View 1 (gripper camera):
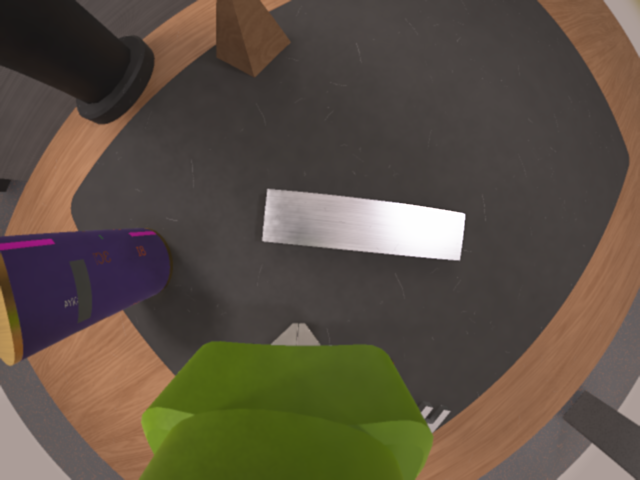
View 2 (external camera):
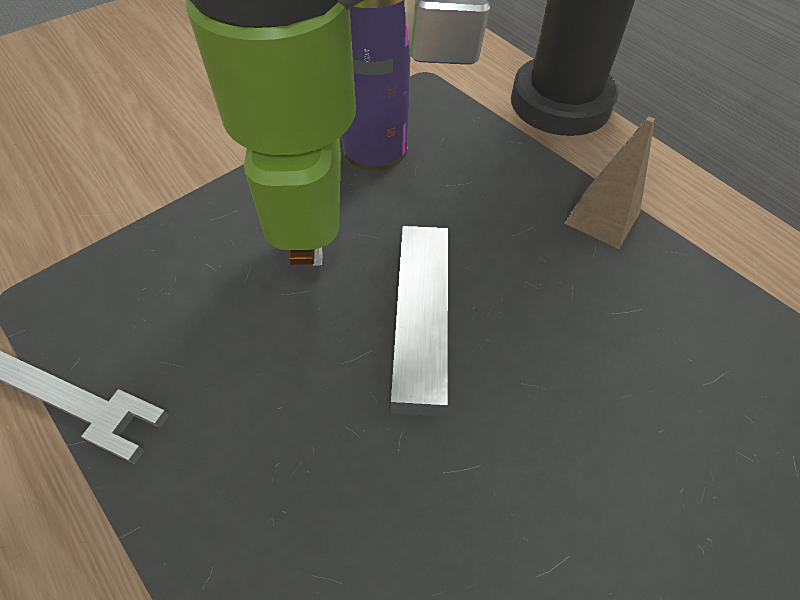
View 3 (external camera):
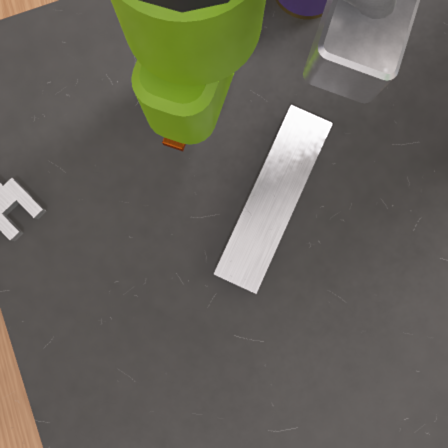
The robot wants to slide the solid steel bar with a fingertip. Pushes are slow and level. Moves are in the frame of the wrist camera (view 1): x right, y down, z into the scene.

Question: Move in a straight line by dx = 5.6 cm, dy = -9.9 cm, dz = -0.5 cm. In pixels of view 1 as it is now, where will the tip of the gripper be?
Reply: [383, 179]

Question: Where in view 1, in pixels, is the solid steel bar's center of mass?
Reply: [369, 225]

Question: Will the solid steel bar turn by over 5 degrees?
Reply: Yes.
